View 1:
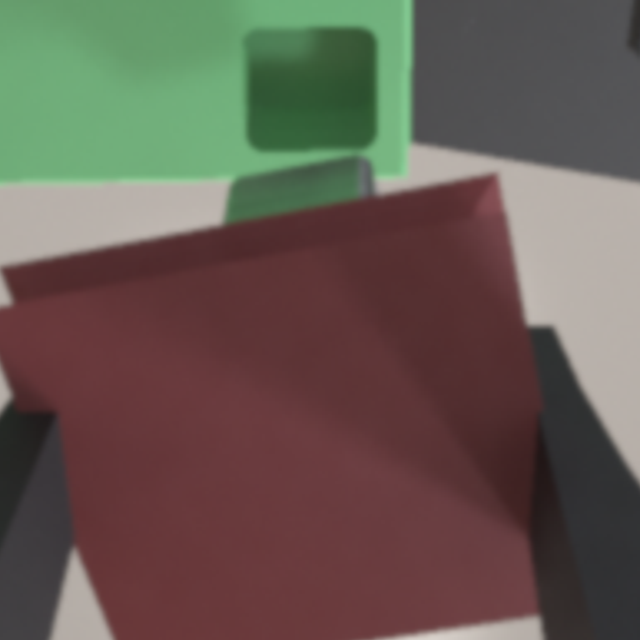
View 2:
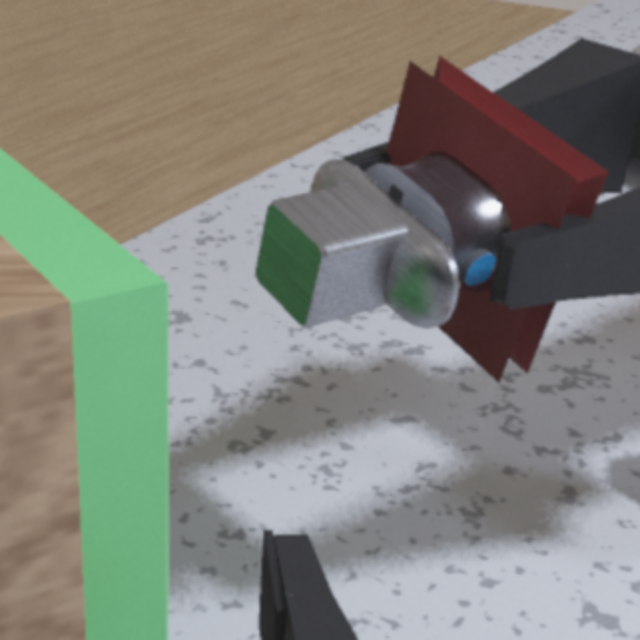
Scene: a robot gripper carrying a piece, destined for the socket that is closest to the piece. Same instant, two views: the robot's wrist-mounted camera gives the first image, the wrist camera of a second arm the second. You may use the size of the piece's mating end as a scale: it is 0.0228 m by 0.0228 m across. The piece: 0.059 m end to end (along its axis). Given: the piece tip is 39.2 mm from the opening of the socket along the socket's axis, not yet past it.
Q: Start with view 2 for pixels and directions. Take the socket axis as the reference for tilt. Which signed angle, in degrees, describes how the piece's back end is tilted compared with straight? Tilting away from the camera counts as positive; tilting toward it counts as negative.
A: +2°
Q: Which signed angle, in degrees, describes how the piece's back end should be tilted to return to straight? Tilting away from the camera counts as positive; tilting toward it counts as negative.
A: -2°
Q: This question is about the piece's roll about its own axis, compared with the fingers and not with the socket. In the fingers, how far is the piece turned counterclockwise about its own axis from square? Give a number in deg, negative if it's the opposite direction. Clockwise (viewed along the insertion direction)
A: 12
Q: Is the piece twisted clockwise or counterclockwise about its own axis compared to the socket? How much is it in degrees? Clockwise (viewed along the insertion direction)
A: 12 degrees counterclockwise
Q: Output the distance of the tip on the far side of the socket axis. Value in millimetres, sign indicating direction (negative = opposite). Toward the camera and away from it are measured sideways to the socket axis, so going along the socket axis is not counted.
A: -3
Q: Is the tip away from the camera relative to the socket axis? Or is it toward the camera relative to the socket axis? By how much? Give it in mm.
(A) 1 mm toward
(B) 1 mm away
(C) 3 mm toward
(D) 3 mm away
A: C
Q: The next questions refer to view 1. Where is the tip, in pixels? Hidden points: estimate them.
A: (313, 226)
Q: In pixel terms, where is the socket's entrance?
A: (310, 91)
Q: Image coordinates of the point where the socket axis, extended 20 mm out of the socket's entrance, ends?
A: (311, 137)
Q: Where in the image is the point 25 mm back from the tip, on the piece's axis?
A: (308, 312)
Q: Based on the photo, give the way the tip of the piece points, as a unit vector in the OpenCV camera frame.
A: [0.00, -0.46, 0.89]
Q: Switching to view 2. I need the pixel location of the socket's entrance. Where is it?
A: (131, 327)
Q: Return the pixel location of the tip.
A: (286, 265)
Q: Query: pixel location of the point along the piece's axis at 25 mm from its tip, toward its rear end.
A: (374, 242)
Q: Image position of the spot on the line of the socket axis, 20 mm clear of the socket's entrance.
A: (212, 307)
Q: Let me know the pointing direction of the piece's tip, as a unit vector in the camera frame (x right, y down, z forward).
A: [-0.87, 0.26, -0.42]
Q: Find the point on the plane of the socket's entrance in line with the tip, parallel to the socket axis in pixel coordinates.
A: (131, 301)
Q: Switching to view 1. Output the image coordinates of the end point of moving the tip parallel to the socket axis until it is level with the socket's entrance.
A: (312, 122)
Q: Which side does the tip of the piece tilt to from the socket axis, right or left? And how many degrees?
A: 2 degrees right
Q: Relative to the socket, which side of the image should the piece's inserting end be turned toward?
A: Left
